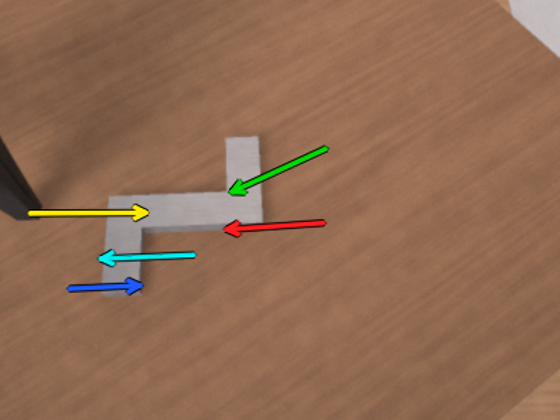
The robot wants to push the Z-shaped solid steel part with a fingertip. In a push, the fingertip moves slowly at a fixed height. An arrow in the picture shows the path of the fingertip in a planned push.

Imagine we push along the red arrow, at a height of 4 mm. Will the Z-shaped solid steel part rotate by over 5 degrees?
Yes
